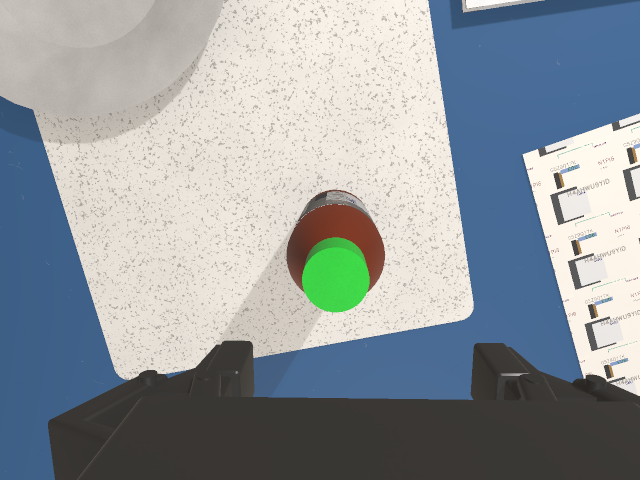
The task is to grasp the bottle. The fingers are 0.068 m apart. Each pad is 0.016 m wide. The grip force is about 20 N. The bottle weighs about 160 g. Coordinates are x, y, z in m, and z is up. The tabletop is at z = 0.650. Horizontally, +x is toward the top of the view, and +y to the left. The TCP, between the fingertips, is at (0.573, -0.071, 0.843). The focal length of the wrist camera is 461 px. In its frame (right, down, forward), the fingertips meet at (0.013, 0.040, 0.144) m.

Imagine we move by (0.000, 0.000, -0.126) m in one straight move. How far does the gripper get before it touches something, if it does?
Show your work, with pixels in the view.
Path of the gripper's tip: (362, 368) to (349, 266)
Height above the table: 0.193 m to 0.067 m
After 0.103 m, the body of the gripper hits the bottle at (331, 312).
Answer: About 0.103 m
